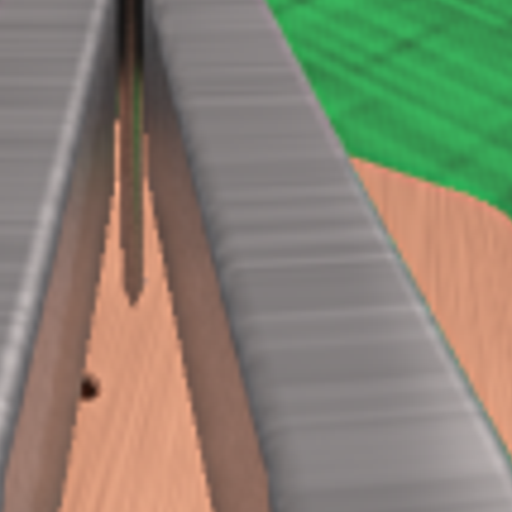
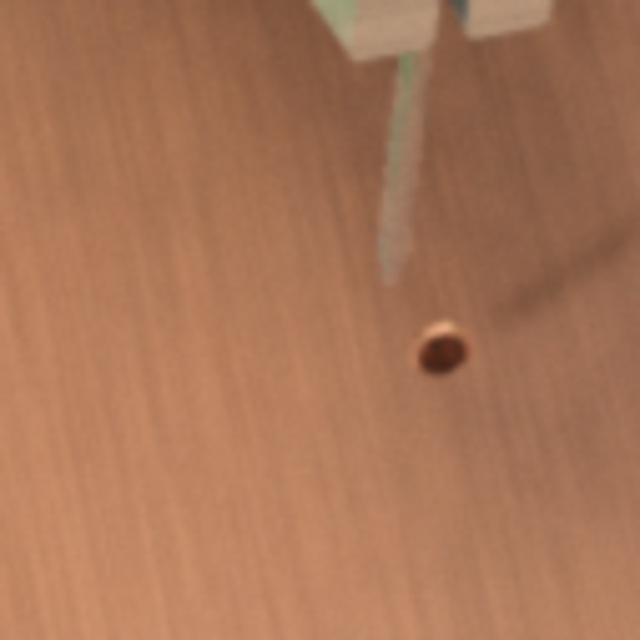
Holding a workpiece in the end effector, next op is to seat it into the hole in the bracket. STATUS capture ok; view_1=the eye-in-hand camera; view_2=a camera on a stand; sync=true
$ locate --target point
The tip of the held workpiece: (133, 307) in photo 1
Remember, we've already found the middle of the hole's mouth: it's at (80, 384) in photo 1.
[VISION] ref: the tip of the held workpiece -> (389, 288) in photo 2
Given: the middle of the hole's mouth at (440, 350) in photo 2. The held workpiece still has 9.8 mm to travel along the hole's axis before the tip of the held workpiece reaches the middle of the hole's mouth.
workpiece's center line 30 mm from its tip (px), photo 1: (129, 39)
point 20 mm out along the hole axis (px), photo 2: (363, 165)
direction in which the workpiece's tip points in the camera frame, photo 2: [-0.11, 0.75, 0.65]
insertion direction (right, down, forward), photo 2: [0.21, 0.63, 0.75]
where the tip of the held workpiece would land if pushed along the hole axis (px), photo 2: (426, 377)
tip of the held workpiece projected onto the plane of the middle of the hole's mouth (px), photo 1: (96, 376)
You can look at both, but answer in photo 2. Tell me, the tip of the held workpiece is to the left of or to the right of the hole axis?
left
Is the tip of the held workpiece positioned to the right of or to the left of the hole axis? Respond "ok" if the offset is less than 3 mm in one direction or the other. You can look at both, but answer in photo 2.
ok
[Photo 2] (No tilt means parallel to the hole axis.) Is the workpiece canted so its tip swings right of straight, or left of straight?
Left
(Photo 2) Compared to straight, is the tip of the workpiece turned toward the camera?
Yes
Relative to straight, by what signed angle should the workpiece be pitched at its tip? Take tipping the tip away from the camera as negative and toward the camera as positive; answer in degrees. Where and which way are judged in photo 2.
-3°
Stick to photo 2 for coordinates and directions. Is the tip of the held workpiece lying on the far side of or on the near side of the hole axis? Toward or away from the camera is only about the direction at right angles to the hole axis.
near side
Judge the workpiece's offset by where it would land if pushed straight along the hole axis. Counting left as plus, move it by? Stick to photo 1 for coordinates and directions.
1.0 mm
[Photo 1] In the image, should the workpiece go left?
Yes
